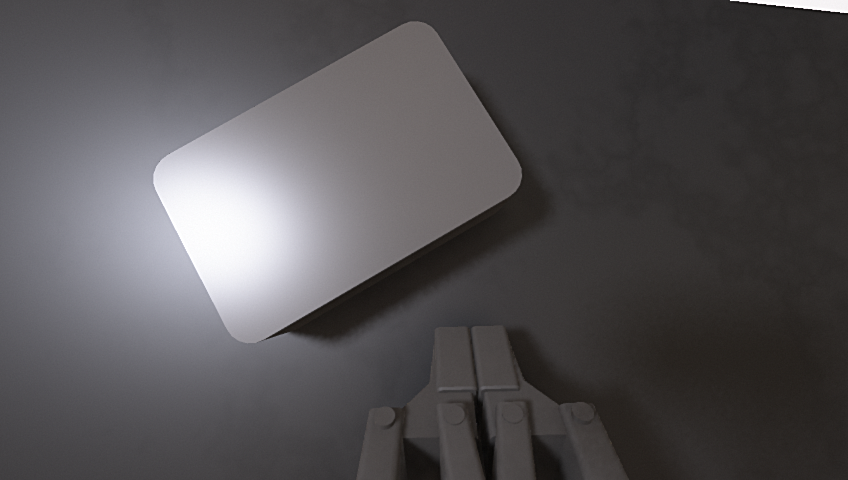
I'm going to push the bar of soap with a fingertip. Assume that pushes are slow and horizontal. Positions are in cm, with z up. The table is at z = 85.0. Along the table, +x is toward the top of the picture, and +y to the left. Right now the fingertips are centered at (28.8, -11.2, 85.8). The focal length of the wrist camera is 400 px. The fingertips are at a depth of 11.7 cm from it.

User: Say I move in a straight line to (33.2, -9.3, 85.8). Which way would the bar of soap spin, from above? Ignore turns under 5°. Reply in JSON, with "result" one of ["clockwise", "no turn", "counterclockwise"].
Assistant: {"result": "counterclockwise"}
